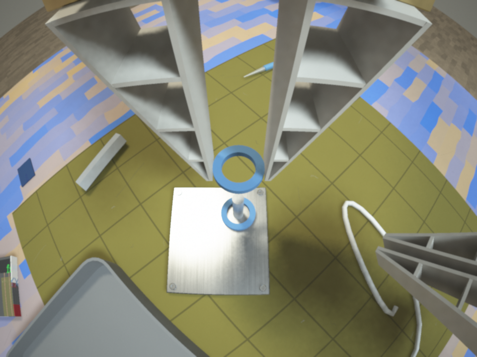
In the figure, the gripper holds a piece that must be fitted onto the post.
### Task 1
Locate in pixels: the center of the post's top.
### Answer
[238, 198]
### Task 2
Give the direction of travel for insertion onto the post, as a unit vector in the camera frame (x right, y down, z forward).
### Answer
[0.00, 0.42, 0.91]
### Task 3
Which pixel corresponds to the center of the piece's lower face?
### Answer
[238, 170]
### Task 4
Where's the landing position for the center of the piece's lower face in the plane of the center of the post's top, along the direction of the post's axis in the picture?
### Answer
[238, 197]
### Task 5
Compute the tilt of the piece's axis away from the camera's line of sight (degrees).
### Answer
27.6°
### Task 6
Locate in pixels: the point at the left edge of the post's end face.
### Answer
[232, 198]
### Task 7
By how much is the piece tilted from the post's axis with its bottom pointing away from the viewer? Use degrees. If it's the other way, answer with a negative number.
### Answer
0.0
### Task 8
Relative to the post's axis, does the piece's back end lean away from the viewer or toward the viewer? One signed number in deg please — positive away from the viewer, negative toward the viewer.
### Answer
0.0
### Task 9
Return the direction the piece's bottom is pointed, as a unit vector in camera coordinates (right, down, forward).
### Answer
[0.00, 0.42, 0.91]
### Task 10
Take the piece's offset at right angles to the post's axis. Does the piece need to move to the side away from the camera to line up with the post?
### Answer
No
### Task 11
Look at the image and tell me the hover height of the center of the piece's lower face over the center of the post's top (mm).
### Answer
40.2 mm
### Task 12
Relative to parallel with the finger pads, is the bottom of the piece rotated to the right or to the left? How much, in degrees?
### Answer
Hard to tell from this view: probably between 11.0° left and 20.0° right. I'd look again from closer, or from another side.
